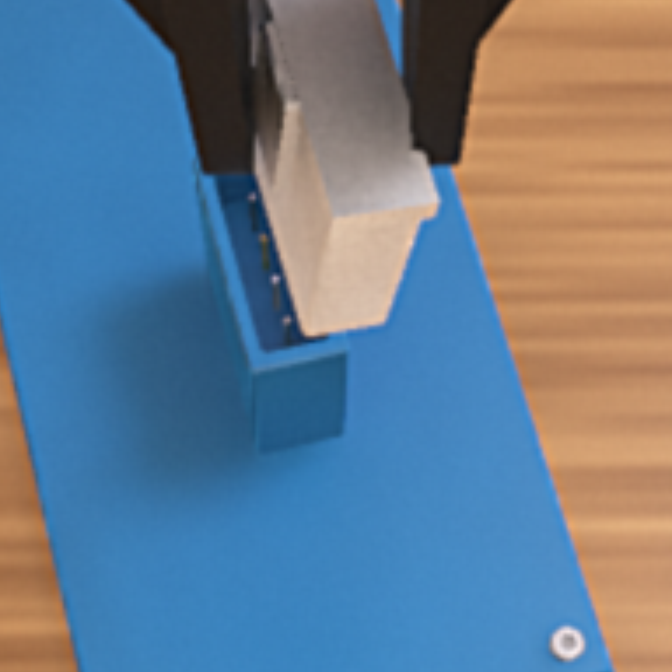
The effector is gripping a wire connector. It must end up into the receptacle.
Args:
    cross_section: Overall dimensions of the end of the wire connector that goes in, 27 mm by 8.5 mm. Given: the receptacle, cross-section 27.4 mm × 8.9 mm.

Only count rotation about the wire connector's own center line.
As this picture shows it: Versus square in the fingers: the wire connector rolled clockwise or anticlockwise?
anticlockwise

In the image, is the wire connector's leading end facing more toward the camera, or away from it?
away

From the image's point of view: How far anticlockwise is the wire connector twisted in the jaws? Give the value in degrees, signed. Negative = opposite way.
14

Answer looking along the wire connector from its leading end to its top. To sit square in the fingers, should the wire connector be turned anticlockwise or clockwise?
anticlockwise

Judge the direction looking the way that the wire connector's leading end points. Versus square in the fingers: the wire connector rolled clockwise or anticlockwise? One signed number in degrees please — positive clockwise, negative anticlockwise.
-14
